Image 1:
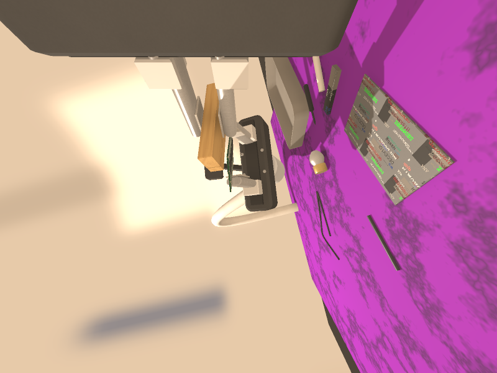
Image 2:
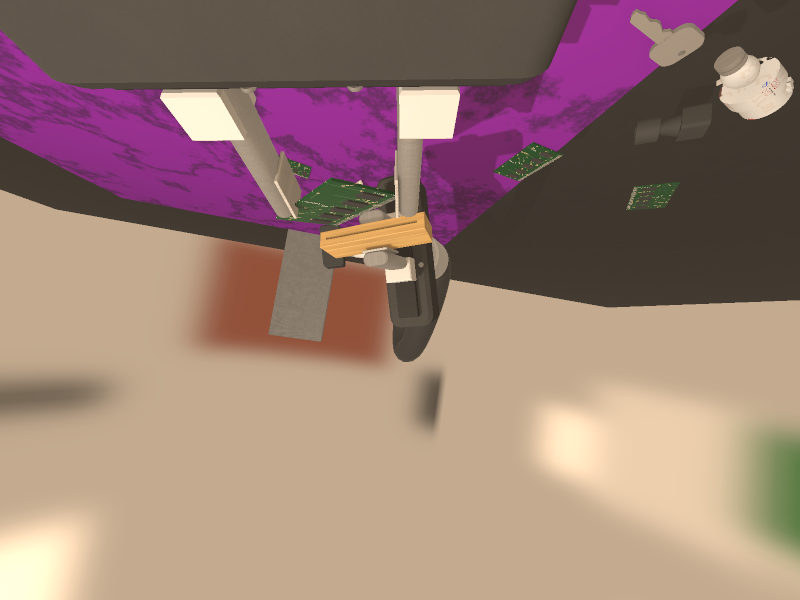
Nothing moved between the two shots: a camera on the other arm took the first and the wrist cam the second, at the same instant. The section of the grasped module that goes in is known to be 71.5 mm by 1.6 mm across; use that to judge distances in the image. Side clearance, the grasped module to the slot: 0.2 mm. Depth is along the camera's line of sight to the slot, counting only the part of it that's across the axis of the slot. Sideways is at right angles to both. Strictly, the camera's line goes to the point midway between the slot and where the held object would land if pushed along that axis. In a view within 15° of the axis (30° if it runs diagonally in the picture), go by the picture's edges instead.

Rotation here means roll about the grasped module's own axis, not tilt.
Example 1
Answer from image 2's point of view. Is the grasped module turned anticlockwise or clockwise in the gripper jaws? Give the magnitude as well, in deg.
anticlockwise, 6 deg
